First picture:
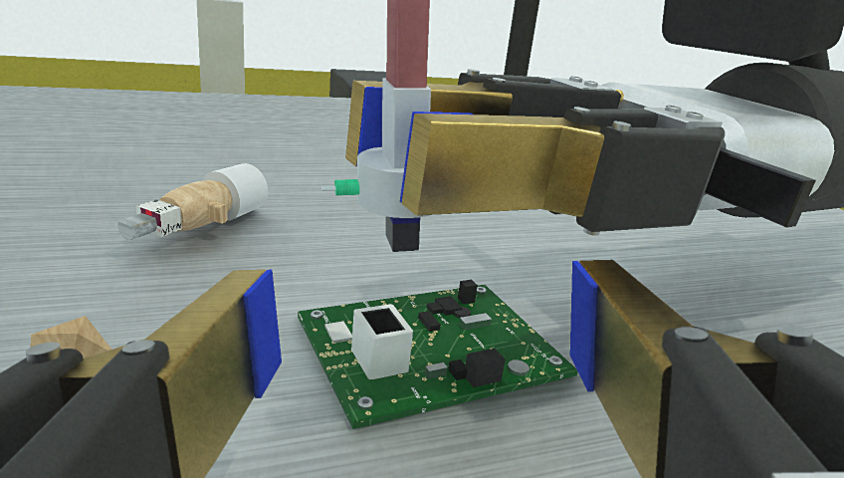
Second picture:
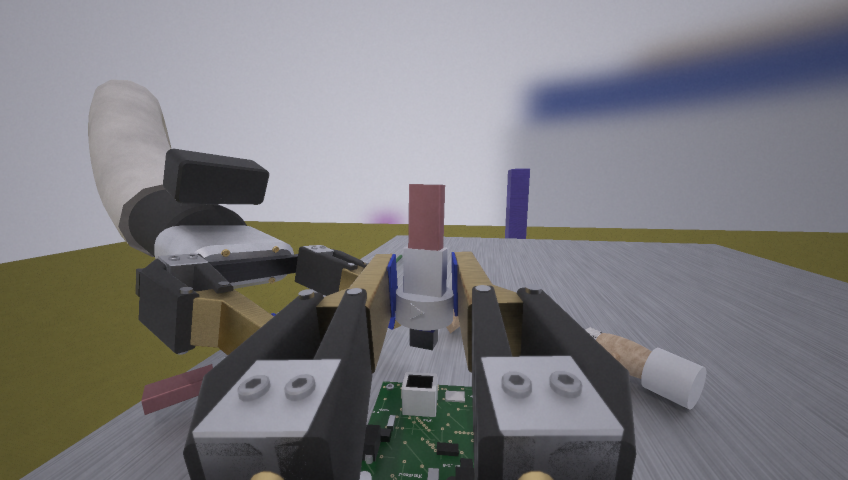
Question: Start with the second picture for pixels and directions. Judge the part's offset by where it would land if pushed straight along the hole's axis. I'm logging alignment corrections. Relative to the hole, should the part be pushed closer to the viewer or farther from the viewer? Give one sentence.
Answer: It should be pushed farther from the viewer.
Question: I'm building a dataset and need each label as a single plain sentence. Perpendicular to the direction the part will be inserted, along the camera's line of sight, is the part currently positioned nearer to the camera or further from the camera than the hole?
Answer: It is positioned nearer to the camera.
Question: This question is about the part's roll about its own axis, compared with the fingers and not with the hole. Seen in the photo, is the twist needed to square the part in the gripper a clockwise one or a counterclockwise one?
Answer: It's a counterclockwise twist.
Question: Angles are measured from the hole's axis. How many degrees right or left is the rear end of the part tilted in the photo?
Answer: 2° right.
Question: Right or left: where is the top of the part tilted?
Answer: right
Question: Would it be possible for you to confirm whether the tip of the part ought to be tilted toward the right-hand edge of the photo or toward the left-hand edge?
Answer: It ought to be tilted toward the right-hand edge.
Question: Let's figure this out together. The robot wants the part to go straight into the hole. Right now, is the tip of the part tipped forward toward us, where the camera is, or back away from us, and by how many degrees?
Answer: Forward toward us, 3 degrees.
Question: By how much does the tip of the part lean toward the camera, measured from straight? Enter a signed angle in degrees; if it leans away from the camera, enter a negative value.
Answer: 3°
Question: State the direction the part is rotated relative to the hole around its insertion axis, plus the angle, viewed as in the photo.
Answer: clockwise, 12°
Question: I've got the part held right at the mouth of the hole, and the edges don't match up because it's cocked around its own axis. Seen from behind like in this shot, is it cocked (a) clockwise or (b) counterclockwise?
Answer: a
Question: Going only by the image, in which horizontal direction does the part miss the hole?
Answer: Rightward
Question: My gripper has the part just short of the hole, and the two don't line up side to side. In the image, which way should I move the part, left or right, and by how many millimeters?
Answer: Left, 2.2 mm
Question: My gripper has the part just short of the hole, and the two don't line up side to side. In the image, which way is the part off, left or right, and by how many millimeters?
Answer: Right, 2.2 mm
